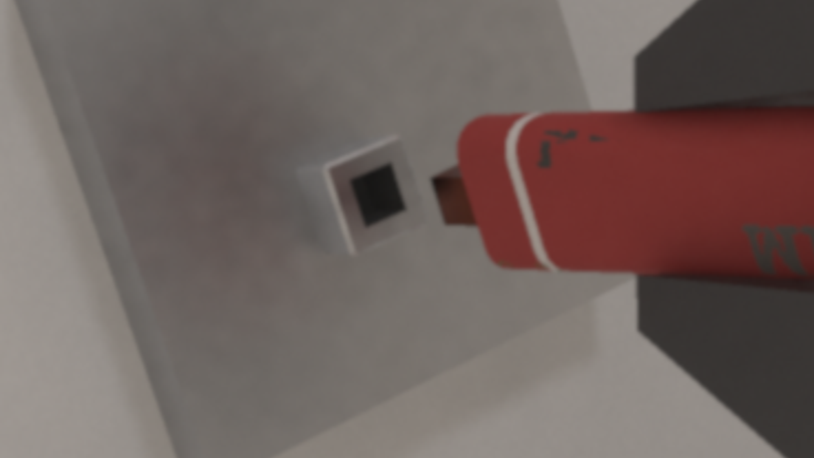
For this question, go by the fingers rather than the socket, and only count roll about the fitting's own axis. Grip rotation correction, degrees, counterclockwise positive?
-21.2°

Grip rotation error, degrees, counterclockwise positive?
+21.2°

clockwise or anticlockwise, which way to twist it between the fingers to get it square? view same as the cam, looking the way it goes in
clockwise

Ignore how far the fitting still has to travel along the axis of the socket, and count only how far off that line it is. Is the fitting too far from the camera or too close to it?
Too far from the camera, by 4.4 mm.

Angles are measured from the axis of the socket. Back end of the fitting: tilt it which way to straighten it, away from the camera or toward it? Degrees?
Toward the camera, 4.2°
